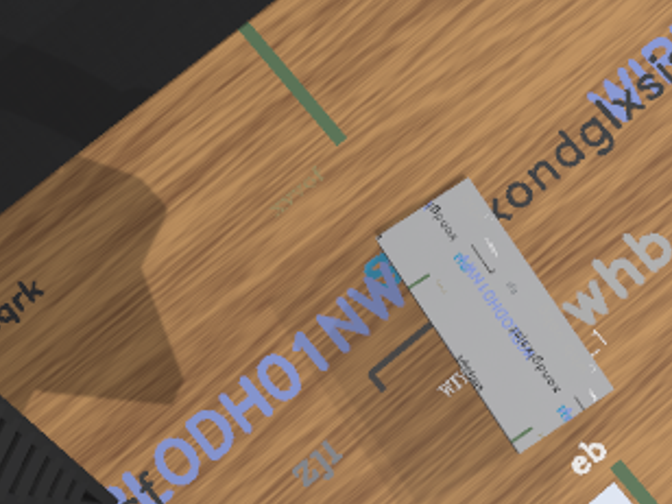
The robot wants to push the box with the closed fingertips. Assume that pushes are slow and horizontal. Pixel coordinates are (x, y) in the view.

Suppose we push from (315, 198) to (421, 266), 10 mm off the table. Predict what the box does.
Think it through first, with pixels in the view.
In the view, it goes mostly right.
The center of mass is at (492, 316).
The push's line passes through the center of mass.
Pushing right, through the center of mass, slides it with almost no turn.
Answer: It slides along with almost no turn.
